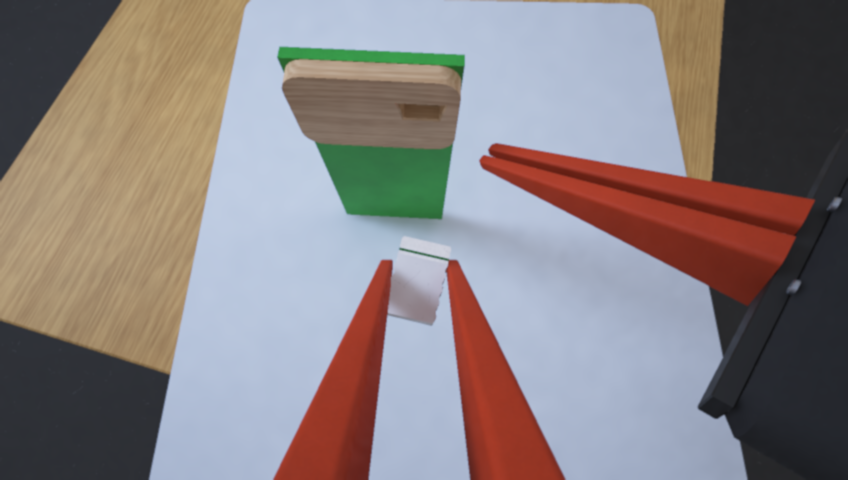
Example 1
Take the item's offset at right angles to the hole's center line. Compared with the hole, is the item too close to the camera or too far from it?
Too far

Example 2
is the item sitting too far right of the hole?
yes

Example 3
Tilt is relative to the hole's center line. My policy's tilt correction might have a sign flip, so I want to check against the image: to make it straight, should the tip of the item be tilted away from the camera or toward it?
The tip should be tilted away from the camera.

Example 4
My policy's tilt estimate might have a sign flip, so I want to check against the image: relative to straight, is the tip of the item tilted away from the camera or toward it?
The tip is tilted toward the camera.

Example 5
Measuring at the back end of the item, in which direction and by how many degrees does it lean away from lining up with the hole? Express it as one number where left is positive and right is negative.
+10°

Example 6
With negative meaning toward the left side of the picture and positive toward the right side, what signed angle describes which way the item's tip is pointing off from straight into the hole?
+10°

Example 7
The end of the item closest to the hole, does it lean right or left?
It leans right.
